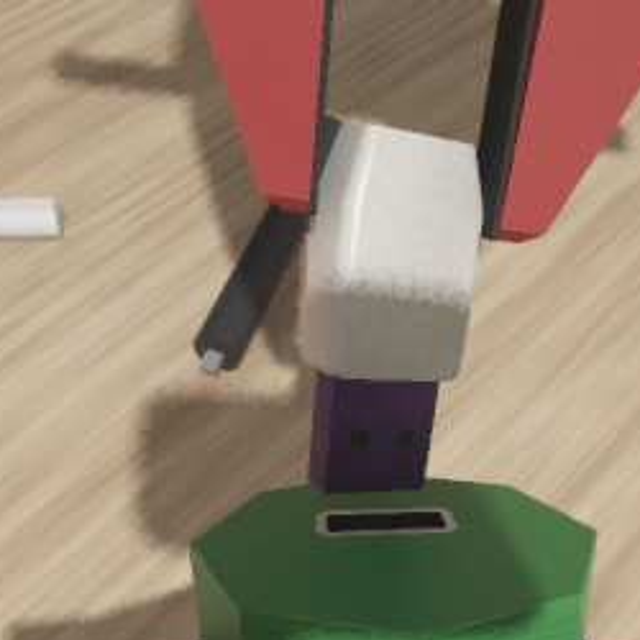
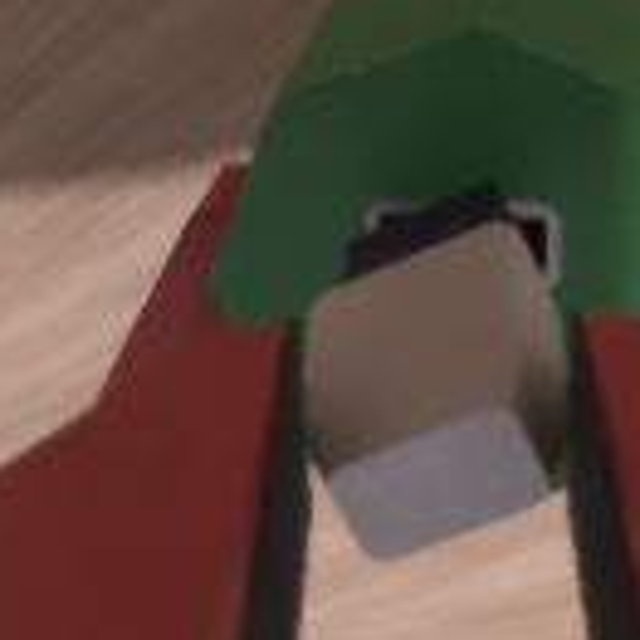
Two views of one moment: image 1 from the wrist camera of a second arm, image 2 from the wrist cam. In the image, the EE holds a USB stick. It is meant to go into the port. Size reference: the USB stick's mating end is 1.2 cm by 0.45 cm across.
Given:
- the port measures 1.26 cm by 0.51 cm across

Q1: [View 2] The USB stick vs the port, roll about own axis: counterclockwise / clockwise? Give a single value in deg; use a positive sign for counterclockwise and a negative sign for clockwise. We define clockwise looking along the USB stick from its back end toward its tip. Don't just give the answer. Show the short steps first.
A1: Across its tip, its midline runs from (357,265) to (507,202)
Matched to the port, that would run from (349,236) to (514,232)
So it's rolled about 23° counterclockwise
Final answer: +23

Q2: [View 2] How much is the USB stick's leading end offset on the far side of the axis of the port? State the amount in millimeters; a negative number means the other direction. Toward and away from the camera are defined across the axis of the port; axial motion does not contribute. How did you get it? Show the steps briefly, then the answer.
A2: View 2: tip at (432,234), port at (462,244)
View 1: tip at (366,485), port at (385,521)
Let g be the gap along the axis, d the offset away from view 2's camera, and s the offset to the right in view 2
s ≈ -2.4 mm
In view 2 it looks -0.3 mm out along the axis: 0.45 g + 0.9 d + 0.02 s = -0.3
In view 1 it looks 3.9 mm out along the axis: 0.93 g - 0.36 d - 0.06 s = 3.9
Solving: g = 3.3 mm, d = -1.9 mm
Final answer: -1.9

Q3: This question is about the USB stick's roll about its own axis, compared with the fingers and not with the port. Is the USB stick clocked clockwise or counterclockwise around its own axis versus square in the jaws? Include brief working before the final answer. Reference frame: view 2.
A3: Across its tip, its midline runs from (357,265) to (507,202)
Square in the fingers, that would run from (349,236) to (514,232)
So it's rolled about 23° counterclockwise
Final answer: Counterclockwise

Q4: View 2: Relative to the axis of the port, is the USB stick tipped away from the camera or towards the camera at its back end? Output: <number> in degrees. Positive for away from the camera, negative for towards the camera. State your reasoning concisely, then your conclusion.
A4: If it were straight, the USB stick would be seen about 26° from end-on
It's seen about 25° from end-on
Its back end leans 26 - 25 = 1° towards the camera, so its tip points away from the camera
Final answer: -1

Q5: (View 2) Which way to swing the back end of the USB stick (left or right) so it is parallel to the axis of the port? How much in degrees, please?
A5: Left, 7°

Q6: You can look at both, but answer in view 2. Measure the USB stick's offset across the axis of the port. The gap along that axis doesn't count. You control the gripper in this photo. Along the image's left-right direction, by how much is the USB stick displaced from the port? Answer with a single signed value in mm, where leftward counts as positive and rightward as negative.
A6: +2.4 mm

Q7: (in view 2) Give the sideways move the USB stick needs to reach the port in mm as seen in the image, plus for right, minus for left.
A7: +2.4 mm
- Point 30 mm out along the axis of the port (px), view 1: (385,206)
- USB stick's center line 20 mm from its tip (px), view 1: (390,285)
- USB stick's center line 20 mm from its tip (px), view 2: (435,371)
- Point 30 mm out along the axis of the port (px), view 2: (411,468)
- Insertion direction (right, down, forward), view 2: [0.13, -0.45, 0.88]
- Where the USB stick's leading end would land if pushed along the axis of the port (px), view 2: (437,215)
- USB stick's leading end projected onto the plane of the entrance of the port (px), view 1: (366,514)

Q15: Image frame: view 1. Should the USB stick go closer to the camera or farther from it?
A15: Closer

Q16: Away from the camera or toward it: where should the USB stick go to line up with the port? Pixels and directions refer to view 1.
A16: Toward it
